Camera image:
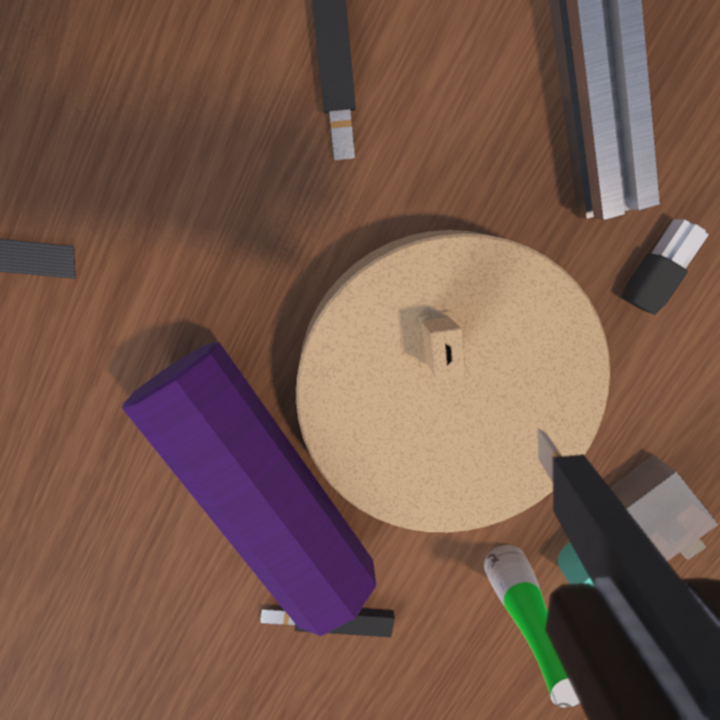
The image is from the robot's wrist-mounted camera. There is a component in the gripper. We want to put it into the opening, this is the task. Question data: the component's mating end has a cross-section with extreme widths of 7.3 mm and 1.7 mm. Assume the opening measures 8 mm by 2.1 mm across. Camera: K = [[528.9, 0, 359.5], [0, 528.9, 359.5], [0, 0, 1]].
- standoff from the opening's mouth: 66 mm
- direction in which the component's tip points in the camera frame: [0.03, -0.30, 0.95]
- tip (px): (541, 442)
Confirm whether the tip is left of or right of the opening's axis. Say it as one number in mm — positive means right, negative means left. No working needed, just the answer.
+5
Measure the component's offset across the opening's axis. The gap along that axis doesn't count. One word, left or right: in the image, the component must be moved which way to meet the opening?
left
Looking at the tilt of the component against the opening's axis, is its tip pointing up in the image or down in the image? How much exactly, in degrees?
1 degree up
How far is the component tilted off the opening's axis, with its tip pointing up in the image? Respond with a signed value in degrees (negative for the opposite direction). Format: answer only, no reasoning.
+1
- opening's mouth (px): (448, 354)
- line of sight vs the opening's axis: 21 degrees
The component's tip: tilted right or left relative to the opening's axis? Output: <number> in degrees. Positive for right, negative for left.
+5
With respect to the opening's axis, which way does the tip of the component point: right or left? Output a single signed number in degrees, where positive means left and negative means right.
-5
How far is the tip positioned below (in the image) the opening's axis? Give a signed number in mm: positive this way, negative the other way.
0
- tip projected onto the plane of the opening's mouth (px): (463, 354)
